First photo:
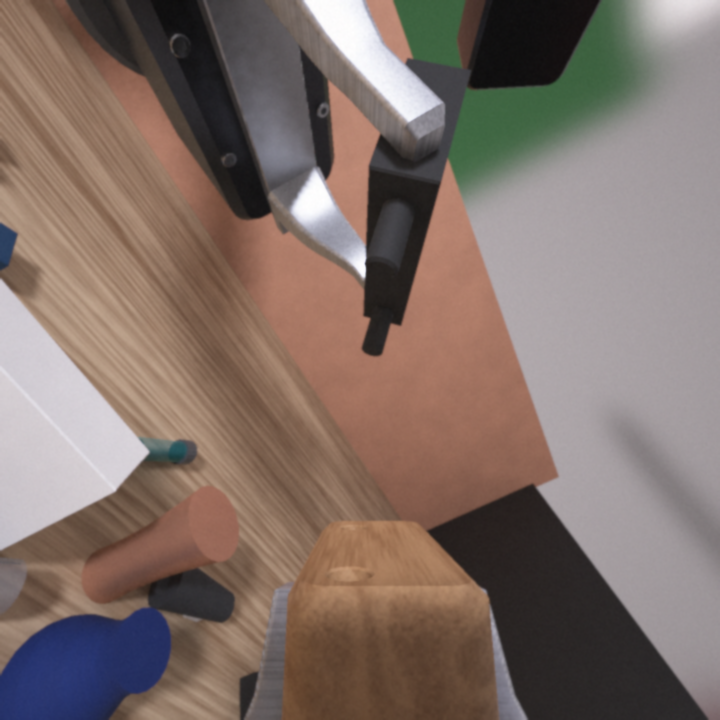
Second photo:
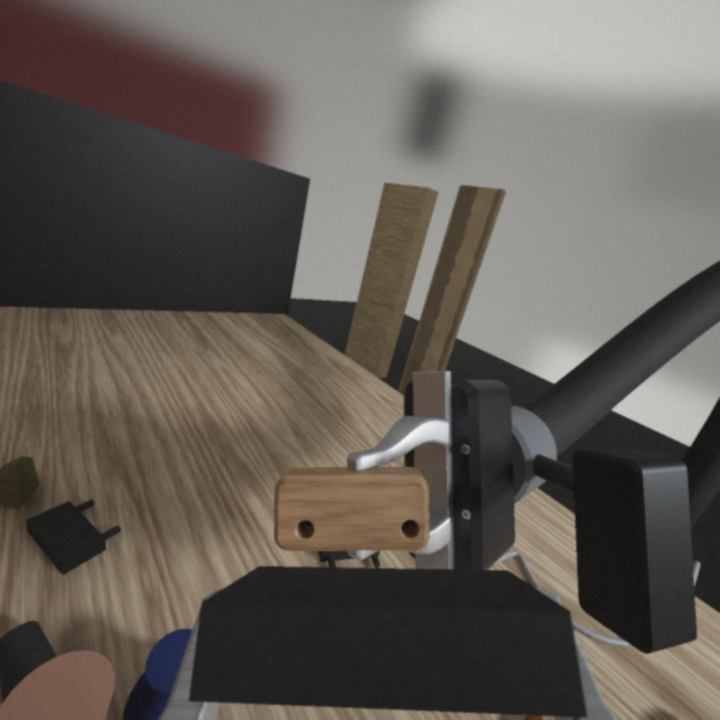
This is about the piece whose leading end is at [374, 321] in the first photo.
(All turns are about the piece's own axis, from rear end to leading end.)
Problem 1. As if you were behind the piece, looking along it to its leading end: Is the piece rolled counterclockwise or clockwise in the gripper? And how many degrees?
Clockwise, 0.5°
